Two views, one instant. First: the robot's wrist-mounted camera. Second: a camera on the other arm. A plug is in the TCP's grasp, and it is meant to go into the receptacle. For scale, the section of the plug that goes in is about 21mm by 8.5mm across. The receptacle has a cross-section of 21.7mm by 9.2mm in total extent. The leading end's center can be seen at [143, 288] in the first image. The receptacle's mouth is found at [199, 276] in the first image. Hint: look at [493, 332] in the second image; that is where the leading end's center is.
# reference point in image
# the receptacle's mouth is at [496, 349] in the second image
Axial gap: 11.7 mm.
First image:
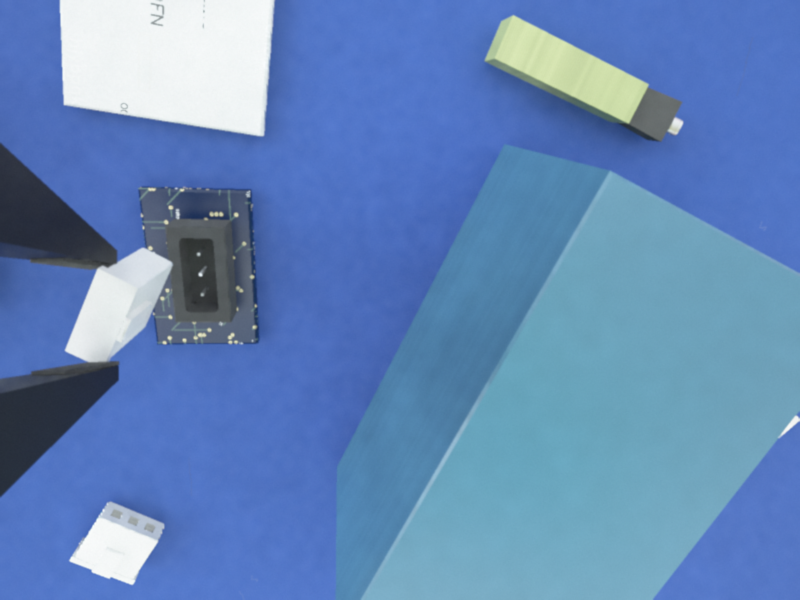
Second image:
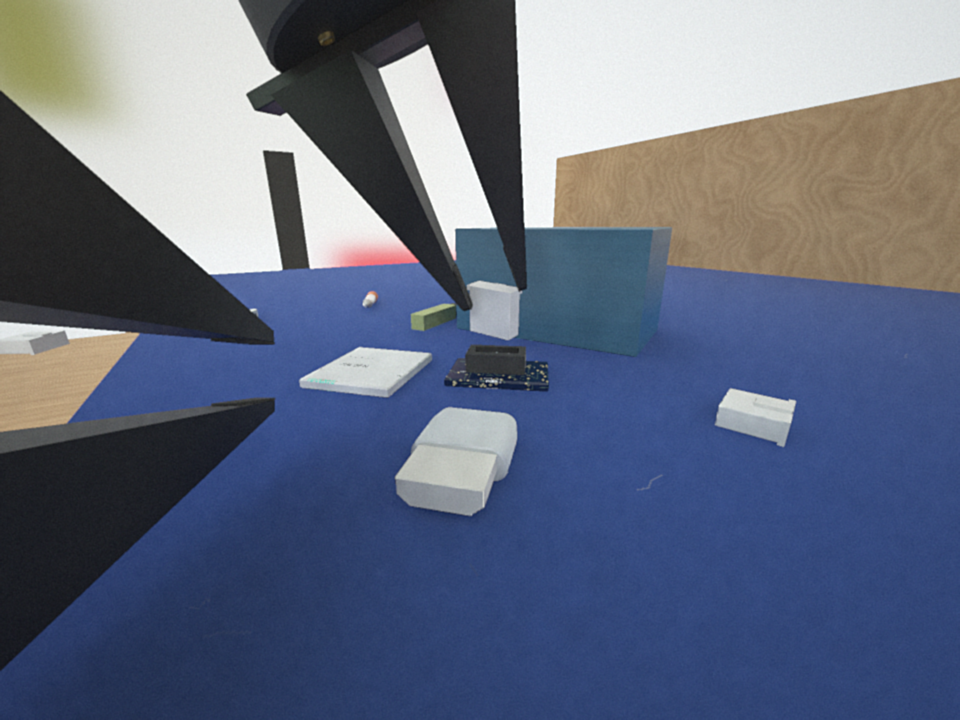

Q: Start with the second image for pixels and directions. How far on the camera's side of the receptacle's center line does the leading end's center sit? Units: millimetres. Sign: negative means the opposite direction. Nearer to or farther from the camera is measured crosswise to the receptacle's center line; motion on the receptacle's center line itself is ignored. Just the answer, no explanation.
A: 11.1

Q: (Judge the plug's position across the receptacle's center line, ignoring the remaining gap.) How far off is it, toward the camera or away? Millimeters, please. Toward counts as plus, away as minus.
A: +11.1 mm
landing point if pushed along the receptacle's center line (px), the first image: [157, 275]
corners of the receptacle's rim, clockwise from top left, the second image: [476, 346], [519, 347], [518, 353], [473, 351]

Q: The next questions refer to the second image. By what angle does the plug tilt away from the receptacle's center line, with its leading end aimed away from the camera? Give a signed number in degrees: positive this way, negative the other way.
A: 6

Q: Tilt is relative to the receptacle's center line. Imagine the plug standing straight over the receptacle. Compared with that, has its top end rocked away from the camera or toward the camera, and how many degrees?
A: Toward the camera, 6 degrees.
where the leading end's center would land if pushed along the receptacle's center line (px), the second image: [493, 357]
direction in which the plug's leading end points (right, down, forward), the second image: [0.01, 0.90, 0.43]
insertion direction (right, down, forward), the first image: [-0.10, -0.34, 0.94]

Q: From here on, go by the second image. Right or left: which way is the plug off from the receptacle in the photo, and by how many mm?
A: Left, 1.3 mm

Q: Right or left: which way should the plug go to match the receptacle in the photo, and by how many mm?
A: Right, 1.3 mm
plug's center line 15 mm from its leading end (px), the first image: [114, 310]

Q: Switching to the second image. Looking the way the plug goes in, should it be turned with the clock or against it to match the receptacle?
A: Against it

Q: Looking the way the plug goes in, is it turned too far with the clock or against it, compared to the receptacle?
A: With it
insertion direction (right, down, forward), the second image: [0.01, 0.94, 0.33]
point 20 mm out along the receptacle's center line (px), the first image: [179, 300]

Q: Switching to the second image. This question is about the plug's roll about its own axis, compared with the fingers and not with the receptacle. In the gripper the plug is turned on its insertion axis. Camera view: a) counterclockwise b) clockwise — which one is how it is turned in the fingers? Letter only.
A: b

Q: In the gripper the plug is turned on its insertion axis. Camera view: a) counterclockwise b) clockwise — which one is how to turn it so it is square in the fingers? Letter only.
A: a
